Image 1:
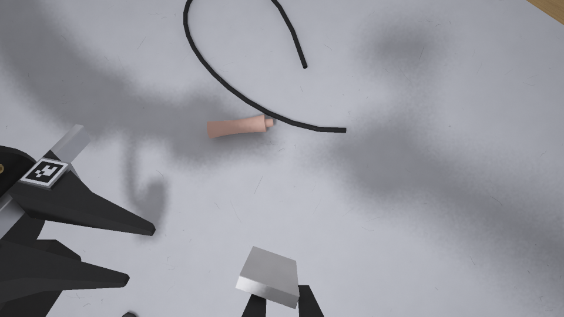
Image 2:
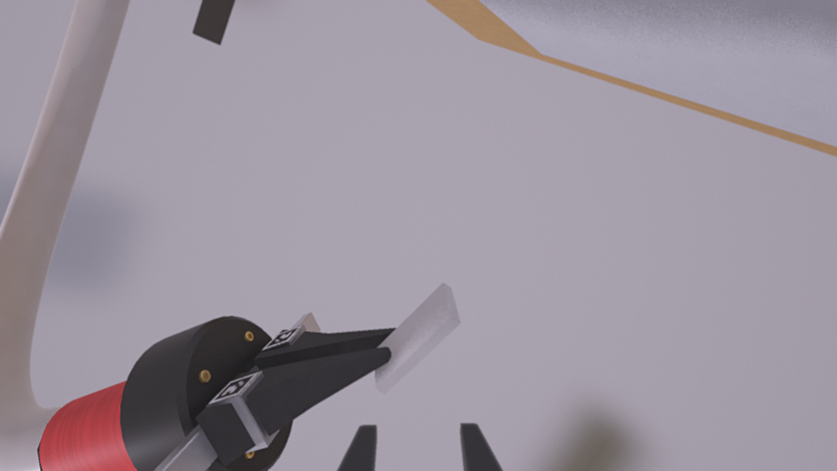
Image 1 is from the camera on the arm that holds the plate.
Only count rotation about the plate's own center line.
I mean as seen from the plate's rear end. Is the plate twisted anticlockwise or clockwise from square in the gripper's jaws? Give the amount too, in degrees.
clockwise, 20°
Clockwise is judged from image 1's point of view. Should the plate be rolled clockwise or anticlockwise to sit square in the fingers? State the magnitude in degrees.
anticlockwise, 20°
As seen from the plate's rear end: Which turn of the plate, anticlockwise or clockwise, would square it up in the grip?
anticlockwise
